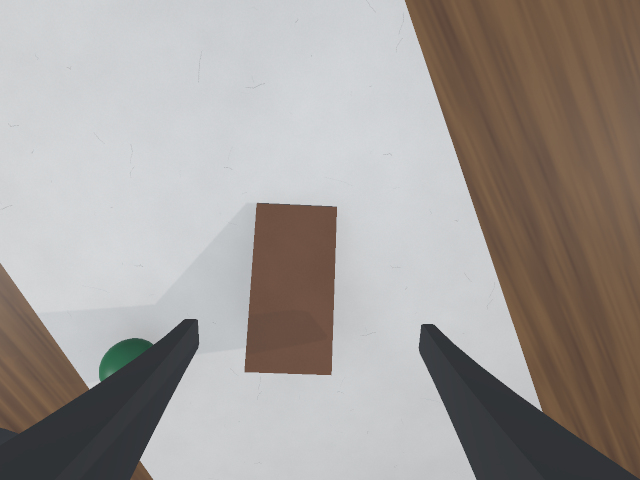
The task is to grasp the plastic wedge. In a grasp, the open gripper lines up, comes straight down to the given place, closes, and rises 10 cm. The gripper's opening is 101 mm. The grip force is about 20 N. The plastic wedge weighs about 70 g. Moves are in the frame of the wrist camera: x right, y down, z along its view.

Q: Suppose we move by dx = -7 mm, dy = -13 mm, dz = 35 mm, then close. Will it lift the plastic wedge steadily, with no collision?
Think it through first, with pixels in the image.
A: Open fingertips: (207, 291) and (389, 296)
Their height above the table: 15 mm
Way in: clear.
The fingers overlap it by 12 mm from their tips.
Width at the pads: 44 mm
Once gripped, the pads press on it head-on.
Weight: about 70 g
Center of mass: (292, 300), 5 mm horizontally from the middle of where it's gripped
The pads can hold that.
Answer: Yes

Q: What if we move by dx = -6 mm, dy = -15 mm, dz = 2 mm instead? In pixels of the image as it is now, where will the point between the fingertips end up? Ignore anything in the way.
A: (296, 301)

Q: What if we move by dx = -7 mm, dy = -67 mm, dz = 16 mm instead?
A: (296, 192)

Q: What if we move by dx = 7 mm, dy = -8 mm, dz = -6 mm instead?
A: (324, 318)

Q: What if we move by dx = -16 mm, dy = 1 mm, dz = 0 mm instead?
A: (274, 335)

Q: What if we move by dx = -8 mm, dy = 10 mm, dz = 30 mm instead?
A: (296, 336)

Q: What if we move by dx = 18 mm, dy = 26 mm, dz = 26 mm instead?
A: (345, 370)
